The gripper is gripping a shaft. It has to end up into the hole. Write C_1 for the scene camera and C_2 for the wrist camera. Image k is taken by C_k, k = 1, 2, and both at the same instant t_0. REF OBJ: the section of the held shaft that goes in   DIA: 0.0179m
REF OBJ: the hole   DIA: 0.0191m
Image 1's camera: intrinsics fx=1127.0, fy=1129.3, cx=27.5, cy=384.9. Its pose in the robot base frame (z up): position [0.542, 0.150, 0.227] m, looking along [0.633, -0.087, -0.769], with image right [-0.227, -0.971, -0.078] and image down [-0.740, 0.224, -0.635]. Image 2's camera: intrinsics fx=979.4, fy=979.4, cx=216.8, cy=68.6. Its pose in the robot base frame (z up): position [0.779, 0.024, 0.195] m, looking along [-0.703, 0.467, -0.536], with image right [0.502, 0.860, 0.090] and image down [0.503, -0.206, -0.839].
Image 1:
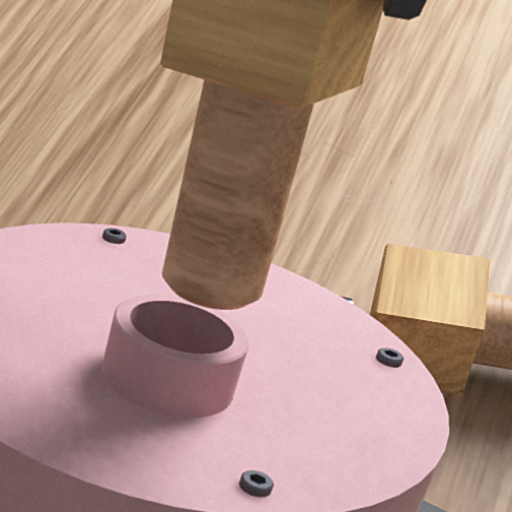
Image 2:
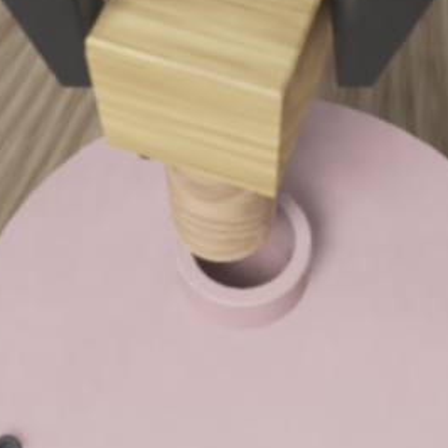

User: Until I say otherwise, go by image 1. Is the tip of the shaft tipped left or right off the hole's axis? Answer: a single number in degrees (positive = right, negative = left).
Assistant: 2

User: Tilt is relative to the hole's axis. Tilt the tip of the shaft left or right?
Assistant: Left

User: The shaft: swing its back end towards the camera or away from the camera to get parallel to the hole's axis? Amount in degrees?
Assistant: towards, 1°

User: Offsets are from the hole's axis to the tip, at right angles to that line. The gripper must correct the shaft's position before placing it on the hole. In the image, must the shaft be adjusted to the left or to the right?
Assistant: To the left

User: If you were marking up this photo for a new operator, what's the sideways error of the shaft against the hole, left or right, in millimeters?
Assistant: Right, 3 mm

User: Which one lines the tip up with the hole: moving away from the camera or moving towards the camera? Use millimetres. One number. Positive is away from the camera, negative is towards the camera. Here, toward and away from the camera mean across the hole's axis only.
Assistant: 0

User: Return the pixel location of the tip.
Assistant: x=209, y=291

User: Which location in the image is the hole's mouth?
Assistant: x=181, y=326

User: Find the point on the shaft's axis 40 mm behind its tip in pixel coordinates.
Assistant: x=265, y=63

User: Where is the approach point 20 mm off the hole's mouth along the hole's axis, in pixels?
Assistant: x=209, y=224

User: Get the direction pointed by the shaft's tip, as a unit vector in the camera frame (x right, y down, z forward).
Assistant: [-0.14, 0.86, 0.49]

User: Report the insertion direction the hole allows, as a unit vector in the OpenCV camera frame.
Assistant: [-0.17, 0.84, 0.52]

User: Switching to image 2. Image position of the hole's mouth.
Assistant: x=242, y=239

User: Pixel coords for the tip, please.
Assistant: x=223, y=217

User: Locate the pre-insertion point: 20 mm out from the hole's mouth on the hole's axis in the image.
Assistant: x=238, y=185

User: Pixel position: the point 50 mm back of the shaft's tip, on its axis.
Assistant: x=218, y=50

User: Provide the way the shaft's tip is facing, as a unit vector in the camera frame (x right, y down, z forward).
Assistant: [0.02, 0.56, 0.83]

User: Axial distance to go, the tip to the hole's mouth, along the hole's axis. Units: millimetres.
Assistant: 8 mm

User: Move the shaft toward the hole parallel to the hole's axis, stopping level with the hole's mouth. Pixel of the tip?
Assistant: x=225, y=237

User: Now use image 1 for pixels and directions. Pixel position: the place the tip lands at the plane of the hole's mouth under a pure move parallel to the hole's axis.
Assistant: x=198, y=331

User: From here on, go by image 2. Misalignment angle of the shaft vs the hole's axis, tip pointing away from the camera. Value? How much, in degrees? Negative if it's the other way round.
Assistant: 1

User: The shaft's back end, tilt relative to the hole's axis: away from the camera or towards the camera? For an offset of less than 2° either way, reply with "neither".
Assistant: neither
